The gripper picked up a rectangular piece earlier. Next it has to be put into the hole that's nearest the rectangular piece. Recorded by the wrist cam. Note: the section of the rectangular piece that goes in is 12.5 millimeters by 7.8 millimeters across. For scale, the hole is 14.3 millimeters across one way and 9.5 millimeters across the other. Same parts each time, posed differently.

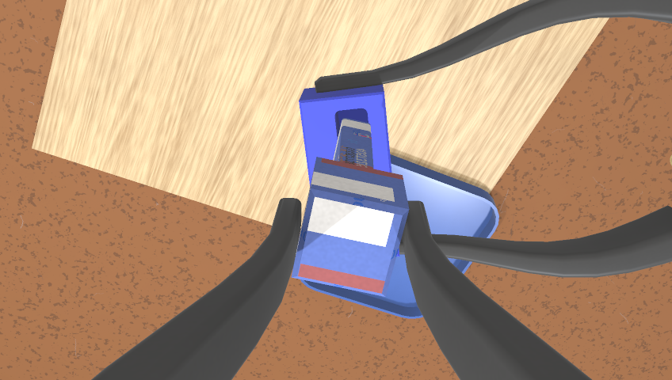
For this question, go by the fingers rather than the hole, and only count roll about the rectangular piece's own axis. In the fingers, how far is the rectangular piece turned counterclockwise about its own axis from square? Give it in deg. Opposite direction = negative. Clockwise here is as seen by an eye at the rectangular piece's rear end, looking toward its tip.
-11
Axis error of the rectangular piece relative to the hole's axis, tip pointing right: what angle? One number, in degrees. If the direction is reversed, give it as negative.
0
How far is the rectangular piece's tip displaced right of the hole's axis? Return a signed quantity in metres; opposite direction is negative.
-0.0002
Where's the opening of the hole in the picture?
(353, 133)
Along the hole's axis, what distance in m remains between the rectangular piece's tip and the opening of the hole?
Can't tell exactly when looking along the axis: roughly 0.0080 to 0.0300 m. A side view would settle it.

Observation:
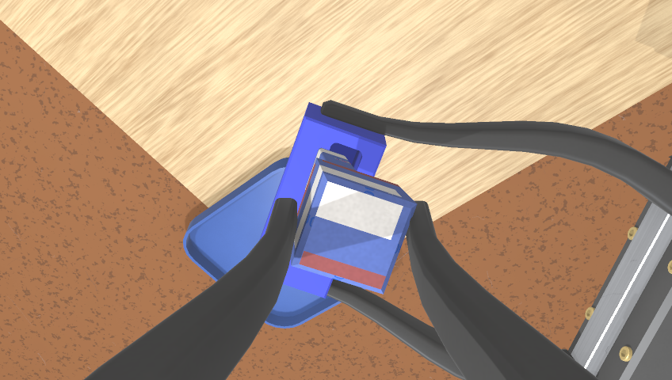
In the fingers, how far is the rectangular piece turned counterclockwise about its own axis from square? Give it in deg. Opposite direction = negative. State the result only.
-18
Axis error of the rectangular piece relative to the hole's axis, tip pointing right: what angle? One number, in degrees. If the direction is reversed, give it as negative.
-6
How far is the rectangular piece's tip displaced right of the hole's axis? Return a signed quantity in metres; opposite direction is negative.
-0.0039
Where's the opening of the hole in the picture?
(339, 169)
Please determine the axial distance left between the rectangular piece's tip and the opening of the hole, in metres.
0.0125 m

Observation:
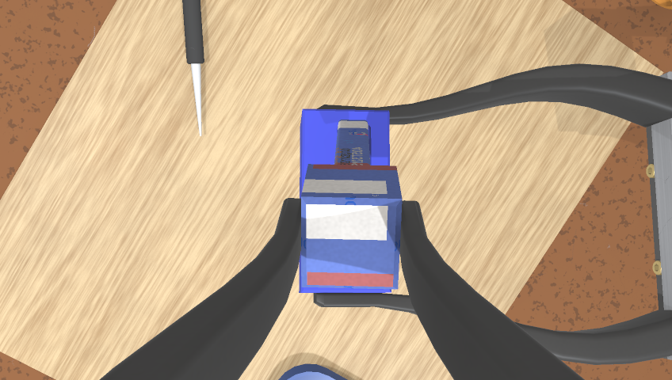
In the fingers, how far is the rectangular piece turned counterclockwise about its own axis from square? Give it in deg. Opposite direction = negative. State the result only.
0
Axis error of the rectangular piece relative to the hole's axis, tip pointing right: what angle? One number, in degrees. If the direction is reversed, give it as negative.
6
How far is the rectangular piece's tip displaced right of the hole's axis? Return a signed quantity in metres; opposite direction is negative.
-0.0015
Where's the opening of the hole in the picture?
(354, 147)
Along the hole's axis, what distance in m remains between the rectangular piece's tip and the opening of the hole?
Can't tell exactly when looking along the axis: roughly 0.0010 to 0.0210 m. A side view would settle it.

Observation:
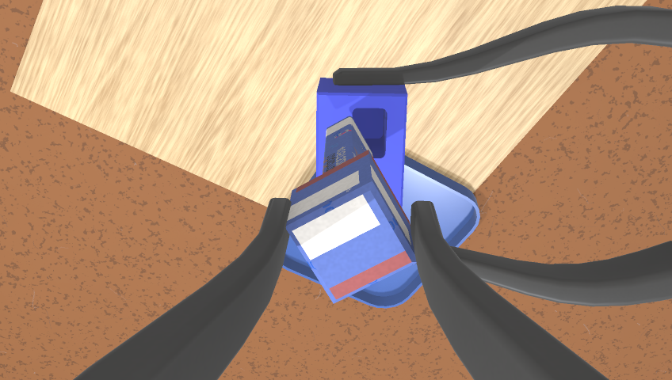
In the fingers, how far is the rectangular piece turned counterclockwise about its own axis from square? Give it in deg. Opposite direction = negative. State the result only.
30
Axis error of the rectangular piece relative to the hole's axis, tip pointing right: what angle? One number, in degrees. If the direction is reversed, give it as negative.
-1
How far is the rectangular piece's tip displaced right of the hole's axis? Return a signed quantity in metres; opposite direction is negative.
-0.0053
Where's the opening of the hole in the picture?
(369, 133)
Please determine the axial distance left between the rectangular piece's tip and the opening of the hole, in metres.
0.0072 m

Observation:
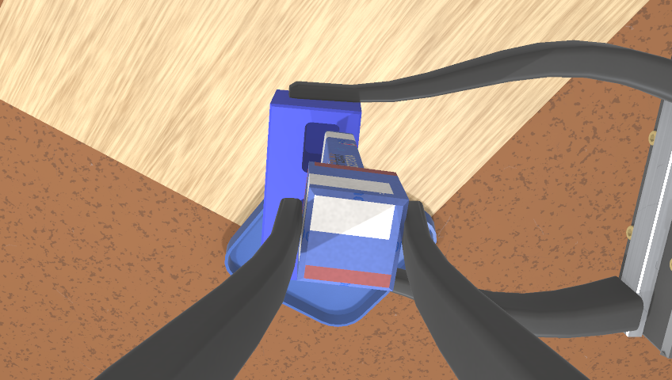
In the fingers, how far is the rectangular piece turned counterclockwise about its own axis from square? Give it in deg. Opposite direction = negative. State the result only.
-7
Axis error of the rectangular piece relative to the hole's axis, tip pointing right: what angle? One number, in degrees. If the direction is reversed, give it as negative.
-2
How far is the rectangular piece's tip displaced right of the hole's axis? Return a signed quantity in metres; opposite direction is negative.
0.0043
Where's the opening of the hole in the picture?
(320, 148)
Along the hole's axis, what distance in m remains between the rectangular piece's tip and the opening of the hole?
Can't tell exactly when looking along the axis: roughly 0.0000 to 0.0150 m. A side view would settle it.
